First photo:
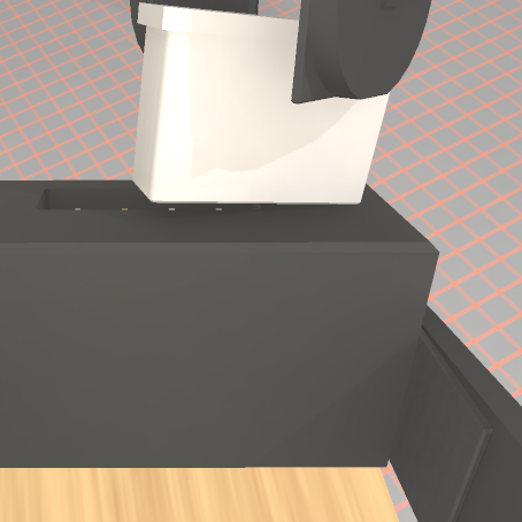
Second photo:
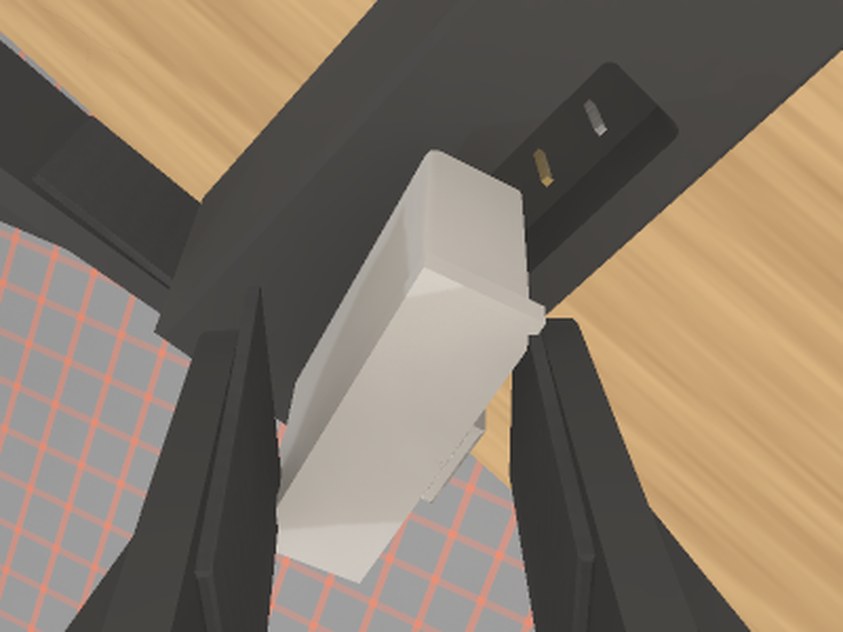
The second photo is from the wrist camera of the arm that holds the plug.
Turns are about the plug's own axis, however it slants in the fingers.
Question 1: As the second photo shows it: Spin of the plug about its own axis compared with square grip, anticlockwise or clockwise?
clockwise
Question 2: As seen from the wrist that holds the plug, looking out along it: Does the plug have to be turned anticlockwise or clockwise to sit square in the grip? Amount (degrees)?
28° anticlockwise
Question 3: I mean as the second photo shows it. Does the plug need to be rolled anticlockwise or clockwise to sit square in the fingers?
anticlockwise
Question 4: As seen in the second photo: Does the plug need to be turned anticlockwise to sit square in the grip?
yes
